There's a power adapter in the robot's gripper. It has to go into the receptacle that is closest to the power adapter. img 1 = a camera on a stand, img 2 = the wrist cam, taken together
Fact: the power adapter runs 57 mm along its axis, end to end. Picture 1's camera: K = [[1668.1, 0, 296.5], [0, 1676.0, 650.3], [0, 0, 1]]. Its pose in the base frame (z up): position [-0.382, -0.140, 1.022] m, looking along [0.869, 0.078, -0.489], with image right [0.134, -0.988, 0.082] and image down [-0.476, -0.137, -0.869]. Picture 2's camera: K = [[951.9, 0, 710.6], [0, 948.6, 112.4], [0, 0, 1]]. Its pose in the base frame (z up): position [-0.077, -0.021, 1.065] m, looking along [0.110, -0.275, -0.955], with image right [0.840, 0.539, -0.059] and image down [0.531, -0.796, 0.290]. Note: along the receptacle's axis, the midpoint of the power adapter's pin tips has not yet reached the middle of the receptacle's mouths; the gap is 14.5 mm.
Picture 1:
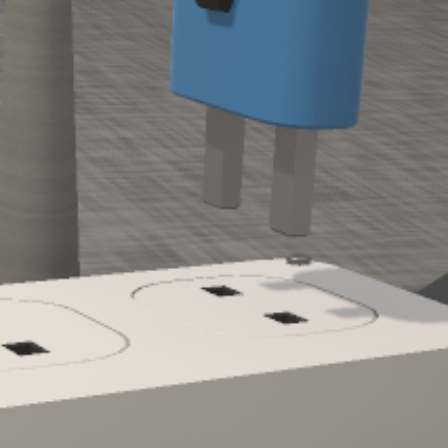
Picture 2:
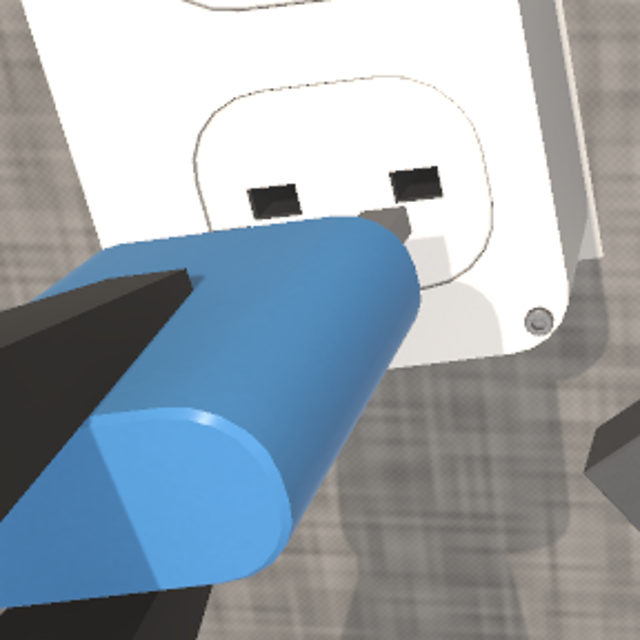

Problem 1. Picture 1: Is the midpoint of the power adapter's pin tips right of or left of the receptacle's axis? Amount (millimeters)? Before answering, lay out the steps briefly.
Tip at (254, 219), receptacle at (253, 304)
Gap along the axis ≈ 14.5 mm
Pushed straight in, it lands at (252, 304)
Its miss has a component of 0.5 px left
Scale that way ≈ 5.75 px/mm
Offset = 0.5 / 5.75 = 0.1 mm
So: Left, 0.1 mm
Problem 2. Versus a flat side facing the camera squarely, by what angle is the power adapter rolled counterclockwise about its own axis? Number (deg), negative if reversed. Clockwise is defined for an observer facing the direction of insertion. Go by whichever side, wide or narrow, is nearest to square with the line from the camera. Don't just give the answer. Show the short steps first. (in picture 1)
Across its tip, its midline runs from (244, 219) to (264, 218)
Square to the camera, that would run from (242, 218) to (265, 220)
So it's rolled about 33° counterclockwise
So: 33
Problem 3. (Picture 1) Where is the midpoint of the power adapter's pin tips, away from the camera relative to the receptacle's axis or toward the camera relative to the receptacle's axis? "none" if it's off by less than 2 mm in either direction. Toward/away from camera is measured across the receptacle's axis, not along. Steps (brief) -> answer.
Picture 1: tip at (254, 219), receptacle at (253, 304)
Picture 2: tip at (311, 230), receptacle at (345, 193)
Let g be the gap along the axis, d the offset away from picture 1's camera, and s the offset to the right in picture 1
s ≈ -0.1 mm
In picture 1 it looks 14.1 mm out along the axis: 0.97 g + 0.23 d = 14.1
In picture 2 it looks -0.1 mm across the axis (right is positive): 0.94 d + 0.34 s = -0.1
Solving: g = 14.6 mm, d = -0.1 mm
So: none
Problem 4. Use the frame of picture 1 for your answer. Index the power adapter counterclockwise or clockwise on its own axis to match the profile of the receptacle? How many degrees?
Clockwise, 1 degree
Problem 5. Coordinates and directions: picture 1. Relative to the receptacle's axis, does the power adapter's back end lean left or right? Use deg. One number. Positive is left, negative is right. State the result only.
-3
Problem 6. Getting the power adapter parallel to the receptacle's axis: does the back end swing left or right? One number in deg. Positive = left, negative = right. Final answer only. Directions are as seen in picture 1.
3
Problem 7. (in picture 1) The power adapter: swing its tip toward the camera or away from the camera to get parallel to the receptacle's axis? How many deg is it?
Toward, 1 degree
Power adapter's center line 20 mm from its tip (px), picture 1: (261, 96)
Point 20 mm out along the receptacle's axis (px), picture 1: (255, 185)
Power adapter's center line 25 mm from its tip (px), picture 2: (223, 323)
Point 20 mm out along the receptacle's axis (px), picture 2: (295, 247)
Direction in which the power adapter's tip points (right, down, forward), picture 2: [0.00, -0.31, 0.95]
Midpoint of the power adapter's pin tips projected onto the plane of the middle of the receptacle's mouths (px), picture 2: (345, 192)
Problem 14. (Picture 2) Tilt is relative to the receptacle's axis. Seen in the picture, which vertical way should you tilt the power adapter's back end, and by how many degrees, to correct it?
Up, 2°
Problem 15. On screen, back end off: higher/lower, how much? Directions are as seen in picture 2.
Lower, 2°
